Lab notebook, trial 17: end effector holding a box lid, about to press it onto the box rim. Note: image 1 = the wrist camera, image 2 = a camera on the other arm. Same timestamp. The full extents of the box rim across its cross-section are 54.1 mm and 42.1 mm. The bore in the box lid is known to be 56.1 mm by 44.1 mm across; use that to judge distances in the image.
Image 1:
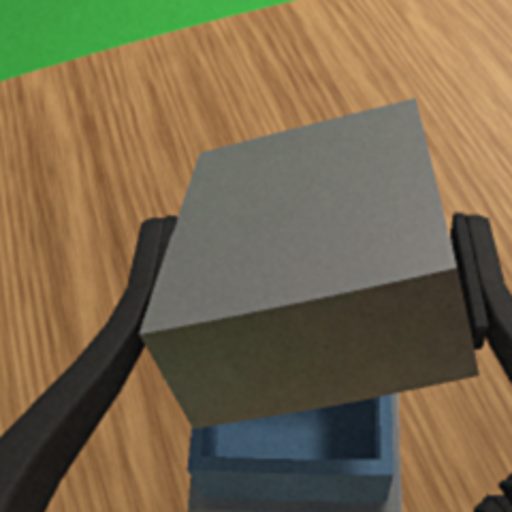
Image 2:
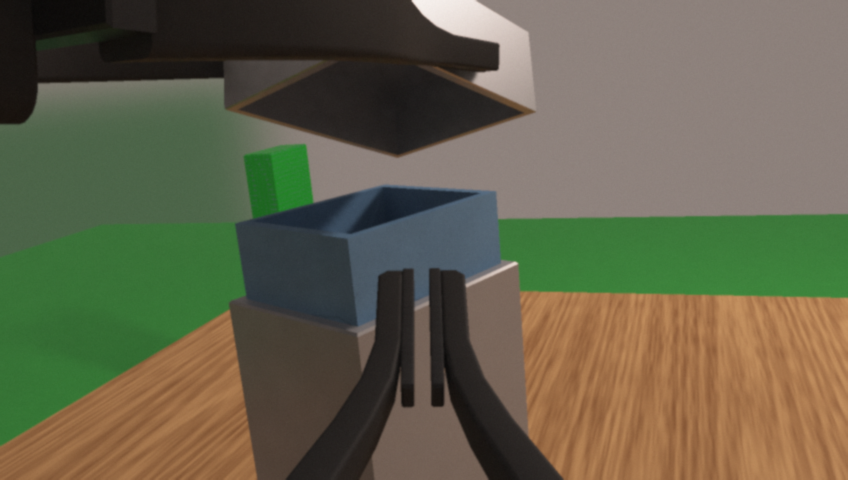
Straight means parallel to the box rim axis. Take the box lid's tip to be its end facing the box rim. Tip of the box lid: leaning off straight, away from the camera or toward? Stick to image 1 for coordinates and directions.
Toward

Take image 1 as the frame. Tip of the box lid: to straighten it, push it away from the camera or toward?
Away

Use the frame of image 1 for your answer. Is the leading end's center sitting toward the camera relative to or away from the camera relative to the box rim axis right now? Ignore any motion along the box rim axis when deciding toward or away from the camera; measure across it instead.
Away

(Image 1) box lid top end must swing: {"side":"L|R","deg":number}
{"side":"R","deg":14}

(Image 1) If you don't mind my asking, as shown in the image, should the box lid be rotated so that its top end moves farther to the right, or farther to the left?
Its top end should move 14° farther to the right.

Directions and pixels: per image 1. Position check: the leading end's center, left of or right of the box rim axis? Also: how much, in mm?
Right, 8.6 mm

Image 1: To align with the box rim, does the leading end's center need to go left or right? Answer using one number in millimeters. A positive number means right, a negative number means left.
-8.6

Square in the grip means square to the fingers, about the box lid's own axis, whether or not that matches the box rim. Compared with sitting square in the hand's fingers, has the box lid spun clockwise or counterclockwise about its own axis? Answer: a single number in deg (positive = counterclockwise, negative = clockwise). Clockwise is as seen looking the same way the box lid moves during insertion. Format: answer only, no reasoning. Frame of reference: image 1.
-2

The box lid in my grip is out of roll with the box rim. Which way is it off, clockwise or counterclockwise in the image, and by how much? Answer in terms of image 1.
Counterclockwise, by 3°.

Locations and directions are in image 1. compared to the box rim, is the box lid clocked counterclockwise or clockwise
counterclockwise

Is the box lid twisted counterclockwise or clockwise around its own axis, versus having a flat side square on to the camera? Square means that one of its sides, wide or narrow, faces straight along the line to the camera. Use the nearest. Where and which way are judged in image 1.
Clockwise
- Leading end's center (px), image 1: (332, 293)
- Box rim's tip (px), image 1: (294, 357)
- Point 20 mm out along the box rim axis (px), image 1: (289, 310)
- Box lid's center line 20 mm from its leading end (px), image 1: (302, 207)
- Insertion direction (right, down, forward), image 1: [0.02, 0.65, 0.76]
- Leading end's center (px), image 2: (387, 111)
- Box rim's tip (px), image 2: (369, 206)
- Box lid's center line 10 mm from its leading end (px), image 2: (384, 73)
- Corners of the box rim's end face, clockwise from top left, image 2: (234, 223), (384, 184), (496, 191), (347, 238)
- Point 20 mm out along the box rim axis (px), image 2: (360, 129)
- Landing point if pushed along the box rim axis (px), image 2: (396, 207)
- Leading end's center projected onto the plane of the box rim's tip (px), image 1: (332, 351)
